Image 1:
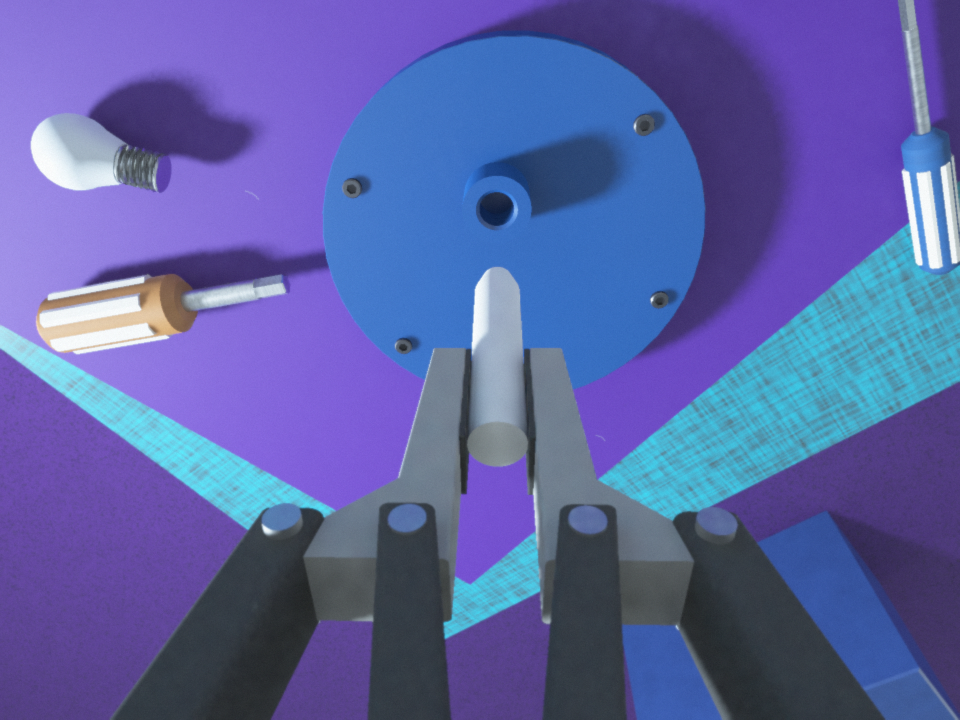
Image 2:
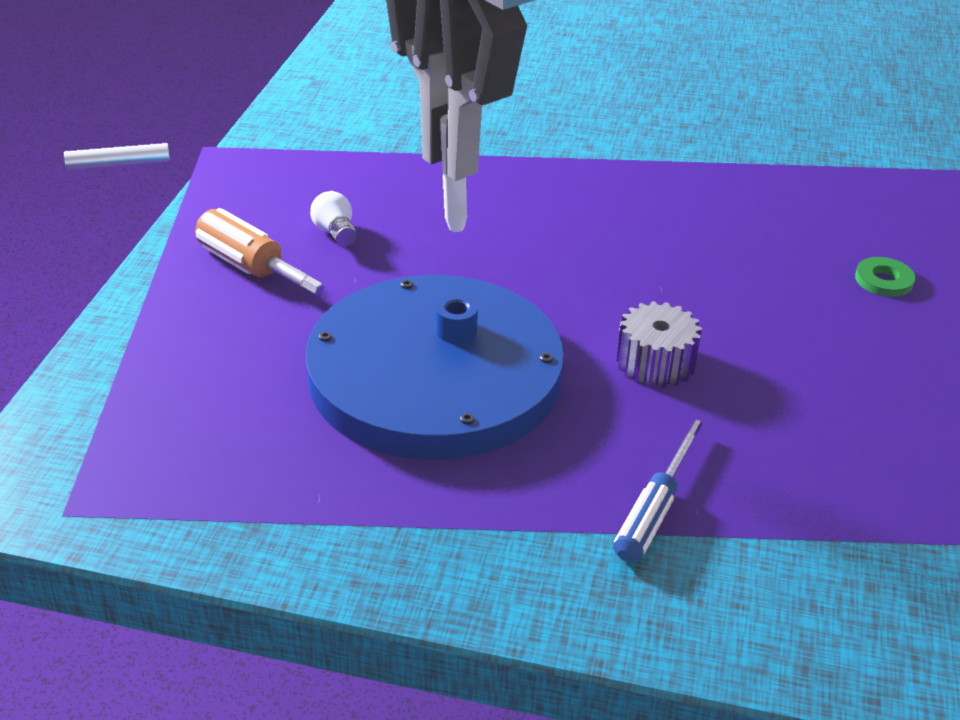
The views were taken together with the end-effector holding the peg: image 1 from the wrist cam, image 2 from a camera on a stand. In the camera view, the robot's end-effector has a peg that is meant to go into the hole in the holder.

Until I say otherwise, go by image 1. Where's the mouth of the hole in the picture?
(496, 210)
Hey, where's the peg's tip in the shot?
(497, 279)
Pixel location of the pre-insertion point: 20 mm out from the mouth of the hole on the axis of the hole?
(496, 236)
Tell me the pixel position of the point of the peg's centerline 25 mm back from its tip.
(497, 342)
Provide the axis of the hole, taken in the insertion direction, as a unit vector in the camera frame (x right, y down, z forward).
[0.02, -0.52, 0.85]
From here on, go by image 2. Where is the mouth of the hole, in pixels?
(456, 306)
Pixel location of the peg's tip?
(456, 227)
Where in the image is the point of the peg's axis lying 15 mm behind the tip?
(455, 198)
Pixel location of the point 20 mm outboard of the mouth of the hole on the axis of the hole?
(457, 270)
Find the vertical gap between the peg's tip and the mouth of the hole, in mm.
43.3
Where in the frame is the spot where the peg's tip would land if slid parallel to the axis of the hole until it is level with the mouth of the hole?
(455, 307)
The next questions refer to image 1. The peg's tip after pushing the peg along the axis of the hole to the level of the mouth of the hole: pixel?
(497, 214)
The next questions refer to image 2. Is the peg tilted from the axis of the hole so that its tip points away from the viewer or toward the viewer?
away
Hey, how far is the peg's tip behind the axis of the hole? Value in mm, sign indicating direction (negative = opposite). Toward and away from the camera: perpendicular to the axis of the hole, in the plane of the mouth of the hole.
-0.9
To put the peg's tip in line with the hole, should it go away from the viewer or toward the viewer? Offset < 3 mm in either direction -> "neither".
neither
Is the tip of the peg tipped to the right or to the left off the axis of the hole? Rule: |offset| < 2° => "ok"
right
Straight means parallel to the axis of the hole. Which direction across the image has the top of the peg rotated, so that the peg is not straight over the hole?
Left
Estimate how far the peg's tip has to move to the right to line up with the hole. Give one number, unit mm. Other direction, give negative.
0.7
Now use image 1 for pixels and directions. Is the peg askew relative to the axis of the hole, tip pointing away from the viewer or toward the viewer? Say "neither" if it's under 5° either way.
neither
